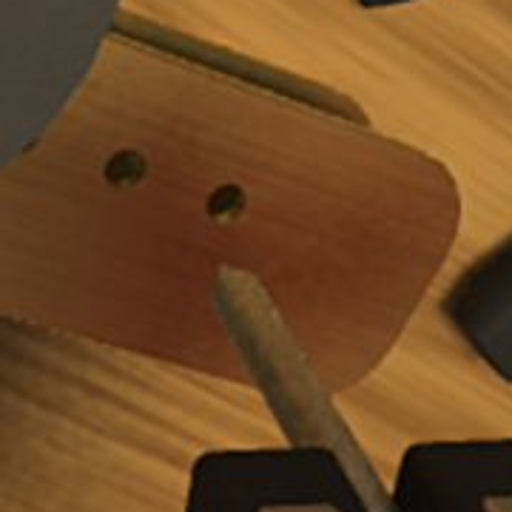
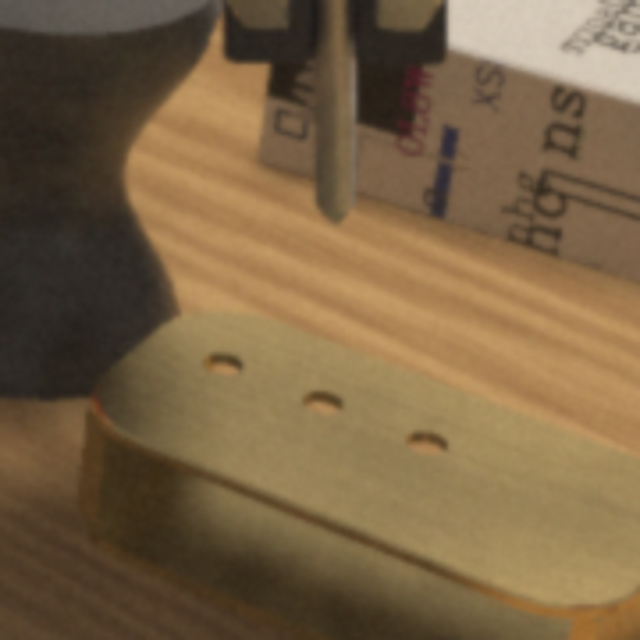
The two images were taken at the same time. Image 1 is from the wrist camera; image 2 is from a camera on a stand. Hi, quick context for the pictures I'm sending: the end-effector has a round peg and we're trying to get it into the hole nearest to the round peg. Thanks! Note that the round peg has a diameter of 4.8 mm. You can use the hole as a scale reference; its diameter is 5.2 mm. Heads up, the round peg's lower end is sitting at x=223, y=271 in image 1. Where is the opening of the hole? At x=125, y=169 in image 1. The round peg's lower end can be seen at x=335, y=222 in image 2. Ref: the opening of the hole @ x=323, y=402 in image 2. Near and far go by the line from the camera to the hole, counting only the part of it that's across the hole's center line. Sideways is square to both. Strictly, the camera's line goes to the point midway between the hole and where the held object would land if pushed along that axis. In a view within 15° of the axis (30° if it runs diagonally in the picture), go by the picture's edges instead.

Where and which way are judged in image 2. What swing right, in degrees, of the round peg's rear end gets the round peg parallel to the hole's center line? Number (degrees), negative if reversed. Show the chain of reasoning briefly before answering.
Tip at x=335, y=222
30 mm back along its center line: x=334, y=13
If it were straight, that would be at x=366, y=4
The difference has a component of 29.9 px left
At about 8.62 px/mm, that's 29.9 / 8.62 = 3.5 mm
Its rear end leans asin(3.5 / 30) = 7° that way, so its tip points right
Final answer: 7

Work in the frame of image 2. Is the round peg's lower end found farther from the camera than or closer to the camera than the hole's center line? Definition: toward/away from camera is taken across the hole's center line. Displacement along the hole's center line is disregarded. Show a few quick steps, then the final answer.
Image 2: tip at x=335, y=222, hole at x=323, y=402
Image 1: tip at x=223, y=271, hole at x=125, y=169
Let g be the gap along the axis, d the offset away from image 2's camera, and s the offset to the right in image 2
s ≈ -1.7 mm
In image 2 it looks 22.2 mm out along the axis: 0.84 g + 0.54 d = 22.2
In image 1 it looks 12.5 mm out along the axis: 0.62 g - 0.59 d + 0.51 s = 12.5
Solving: g = 24.5 mm, d = 3.1 mm
Final answer: farther

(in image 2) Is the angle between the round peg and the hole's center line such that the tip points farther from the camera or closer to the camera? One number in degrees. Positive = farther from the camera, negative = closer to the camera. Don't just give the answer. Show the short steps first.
Tip at x=335, y=222
30 mm back along its center line: x=334, y=13
If it were straight, that would be at x=366, y=4
The difference has a component of 10.9 px closer to the camera
At about 3.63 px/mm, that's 10.9 / 3.63 = 3.0 mm
Its rear end leans asin(3.0 / 30) = 6° that way, so its tip points farther from the camera
Final answer: 6

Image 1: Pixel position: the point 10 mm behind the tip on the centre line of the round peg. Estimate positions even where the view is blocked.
x=268, y=349

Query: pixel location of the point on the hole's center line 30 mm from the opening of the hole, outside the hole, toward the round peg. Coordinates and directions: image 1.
x=268, y=334

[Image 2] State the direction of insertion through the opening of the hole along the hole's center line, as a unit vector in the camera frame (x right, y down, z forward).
[-0.02, 0.87, 0.49]

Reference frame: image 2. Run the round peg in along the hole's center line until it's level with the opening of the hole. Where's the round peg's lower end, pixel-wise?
x=311, y=387

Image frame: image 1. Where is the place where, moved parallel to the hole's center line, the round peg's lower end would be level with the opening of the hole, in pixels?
x=113, y=146

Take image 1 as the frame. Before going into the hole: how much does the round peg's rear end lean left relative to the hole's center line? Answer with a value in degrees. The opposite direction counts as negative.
9
